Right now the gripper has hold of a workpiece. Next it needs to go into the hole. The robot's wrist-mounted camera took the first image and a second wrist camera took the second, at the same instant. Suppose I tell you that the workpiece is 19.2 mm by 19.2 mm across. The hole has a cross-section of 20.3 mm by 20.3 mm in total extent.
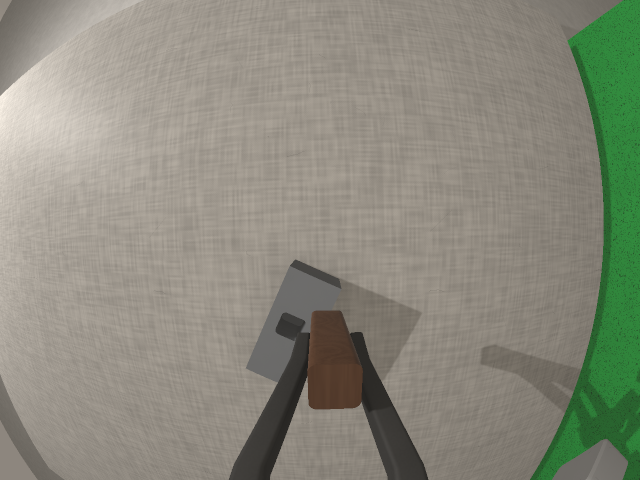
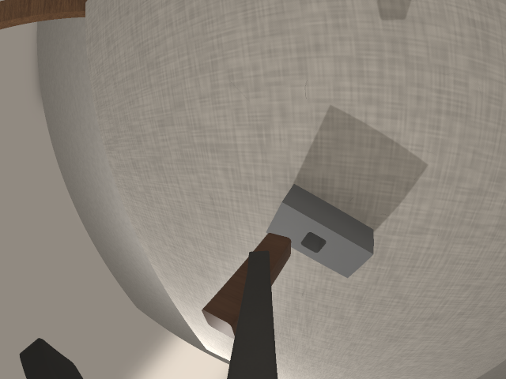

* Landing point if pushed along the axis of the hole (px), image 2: [295, 214]
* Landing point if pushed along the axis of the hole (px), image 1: [326, 305]
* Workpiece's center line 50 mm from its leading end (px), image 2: [243, 293]
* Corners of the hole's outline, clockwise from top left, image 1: [283, 311], [307, 321], [297, 342], [273, 332]
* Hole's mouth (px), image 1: [290, 327]
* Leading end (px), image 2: [279, 245]
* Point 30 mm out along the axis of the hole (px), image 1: [284, 342]
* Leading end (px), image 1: [327, 325]
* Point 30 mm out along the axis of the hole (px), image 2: [305, 264]
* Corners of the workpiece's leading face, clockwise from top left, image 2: [267, 231], [291, 238], [290, 257], [268, 251]
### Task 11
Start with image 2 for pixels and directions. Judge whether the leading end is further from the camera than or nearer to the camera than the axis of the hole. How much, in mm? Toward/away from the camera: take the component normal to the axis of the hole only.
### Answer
Nearer, 22.8 mm
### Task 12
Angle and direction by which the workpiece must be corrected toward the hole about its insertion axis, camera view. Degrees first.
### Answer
24.8° clockwise
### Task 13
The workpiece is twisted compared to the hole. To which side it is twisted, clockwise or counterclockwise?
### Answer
Counterclockwise
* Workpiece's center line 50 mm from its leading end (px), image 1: [331, 358]
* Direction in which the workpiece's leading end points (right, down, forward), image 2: [0.50, -0.40, 0.77]
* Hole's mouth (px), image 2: [313, 242]
